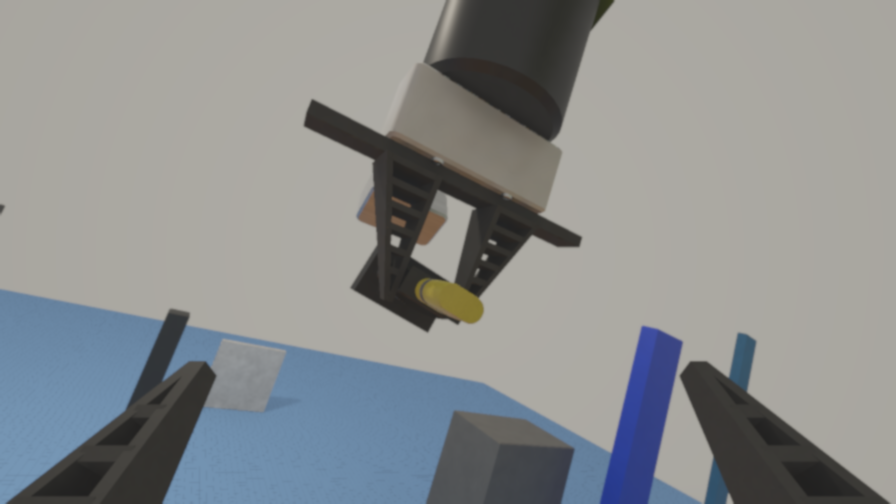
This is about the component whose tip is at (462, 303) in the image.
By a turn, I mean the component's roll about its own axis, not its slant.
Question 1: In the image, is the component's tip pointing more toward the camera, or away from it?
Toward
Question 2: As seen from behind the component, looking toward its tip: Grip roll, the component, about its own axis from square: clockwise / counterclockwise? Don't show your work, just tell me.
Counterclockwise
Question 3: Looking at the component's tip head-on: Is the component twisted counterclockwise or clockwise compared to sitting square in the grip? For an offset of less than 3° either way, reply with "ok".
Clockwise
